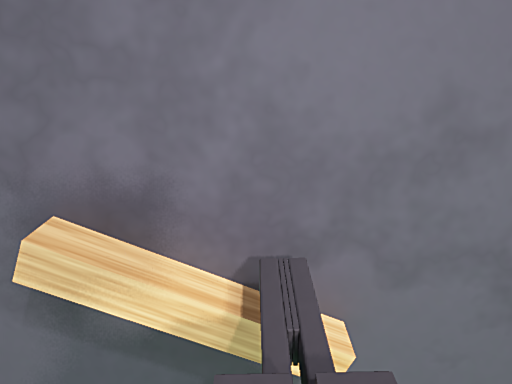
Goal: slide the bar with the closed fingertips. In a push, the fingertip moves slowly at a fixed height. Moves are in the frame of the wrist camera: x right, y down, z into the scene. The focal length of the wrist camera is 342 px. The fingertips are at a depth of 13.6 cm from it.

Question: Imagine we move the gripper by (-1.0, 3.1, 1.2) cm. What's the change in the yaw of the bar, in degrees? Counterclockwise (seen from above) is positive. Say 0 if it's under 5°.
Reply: -20

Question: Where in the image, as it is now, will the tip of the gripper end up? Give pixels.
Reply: (258, 337)

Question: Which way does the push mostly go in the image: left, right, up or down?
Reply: down

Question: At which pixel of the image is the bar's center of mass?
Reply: (197, 304)

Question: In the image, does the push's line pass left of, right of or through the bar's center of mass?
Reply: Right of it
